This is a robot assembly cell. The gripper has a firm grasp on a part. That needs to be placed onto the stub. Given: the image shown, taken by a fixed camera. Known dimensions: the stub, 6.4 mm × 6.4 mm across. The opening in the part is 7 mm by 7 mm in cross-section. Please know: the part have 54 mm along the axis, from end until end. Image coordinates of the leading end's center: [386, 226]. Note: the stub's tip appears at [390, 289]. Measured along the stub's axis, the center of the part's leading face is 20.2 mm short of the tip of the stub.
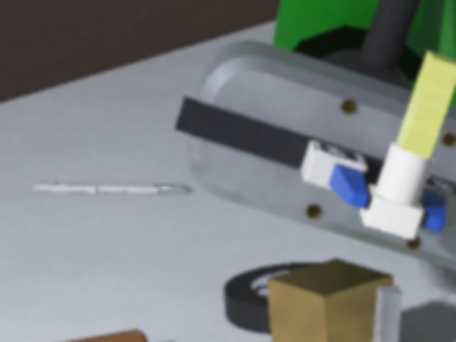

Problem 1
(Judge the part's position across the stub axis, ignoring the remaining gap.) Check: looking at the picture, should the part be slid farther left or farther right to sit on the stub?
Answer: Farther right
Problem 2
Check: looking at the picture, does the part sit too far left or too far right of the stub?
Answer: Too far left
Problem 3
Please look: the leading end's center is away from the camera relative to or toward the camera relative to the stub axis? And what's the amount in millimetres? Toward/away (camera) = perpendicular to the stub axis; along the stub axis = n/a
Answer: Can't tell exactly from this view: somewhere between 3 mm toward and 8 mm away. I'd look again from closer, or from another side.
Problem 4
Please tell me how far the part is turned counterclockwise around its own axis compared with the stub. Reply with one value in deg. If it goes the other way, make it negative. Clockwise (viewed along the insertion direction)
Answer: -9.8
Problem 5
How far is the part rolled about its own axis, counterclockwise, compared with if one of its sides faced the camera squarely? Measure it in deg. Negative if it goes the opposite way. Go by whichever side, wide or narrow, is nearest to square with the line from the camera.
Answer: 9.7
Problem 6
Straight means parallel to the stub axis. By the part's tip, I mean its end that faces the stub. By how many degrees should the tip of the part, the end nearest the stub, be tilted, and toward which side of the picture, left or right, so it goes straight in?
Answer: 13.6° to the right
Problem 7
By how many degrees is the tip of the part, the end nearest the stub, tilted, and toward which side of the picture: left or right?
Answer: 13.6° to the left
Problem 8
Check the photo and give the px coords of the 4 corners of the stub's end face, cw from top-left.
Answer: [377, 286], [397, 286], [403, 292], [382, 292]
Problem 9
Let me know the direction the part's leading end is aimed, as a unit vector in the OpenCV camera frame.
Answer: [-0.35, 0.91, 0.22]
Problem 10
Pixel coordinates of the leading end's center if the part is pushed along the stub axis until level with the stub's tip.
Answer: [381, 289]
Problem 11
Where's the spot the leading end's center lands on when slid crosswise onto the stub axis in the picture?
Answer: [395, 226]
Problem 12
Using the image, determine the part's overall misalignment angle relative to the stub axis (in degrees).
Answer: 13.8°
